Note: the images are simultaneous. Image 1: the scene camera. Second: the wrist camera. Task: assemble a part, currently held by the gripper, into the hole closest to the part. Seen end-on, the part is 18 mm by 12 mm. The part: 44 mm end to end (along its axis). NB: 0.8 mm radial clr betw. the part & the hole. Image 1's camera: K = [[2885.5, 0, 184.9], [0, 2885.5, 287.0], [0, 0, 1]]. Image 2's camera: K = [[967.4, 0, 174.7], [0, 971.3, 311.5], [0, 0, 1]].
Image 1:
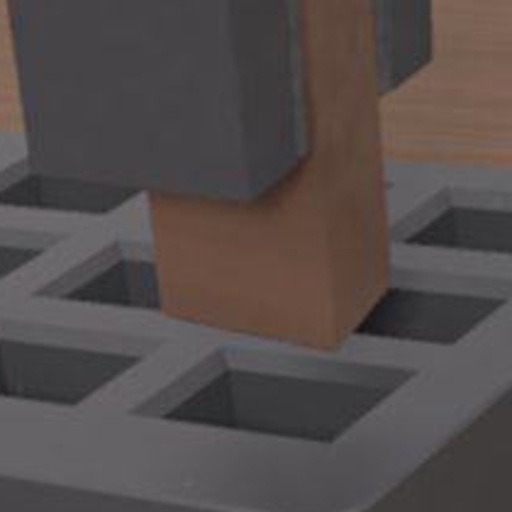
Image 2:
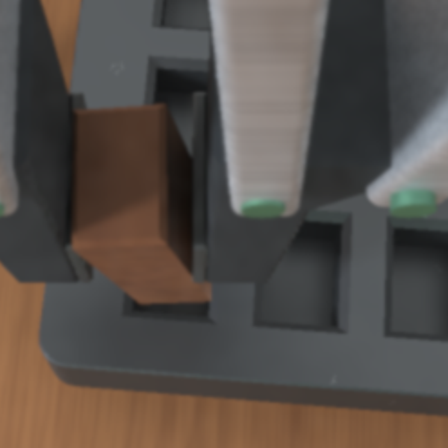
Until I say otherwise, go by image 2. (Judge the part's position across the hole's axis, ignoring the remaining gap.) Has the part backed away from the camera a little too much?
No
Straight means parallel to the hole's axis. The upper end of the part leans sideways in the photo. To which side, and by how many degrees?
Left, 9°
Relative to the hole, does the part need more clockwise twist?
Yes.
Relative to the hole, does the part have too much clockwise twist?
No.
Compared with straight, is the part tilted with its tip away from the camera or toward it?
It's tilted with its tip away from the camera.
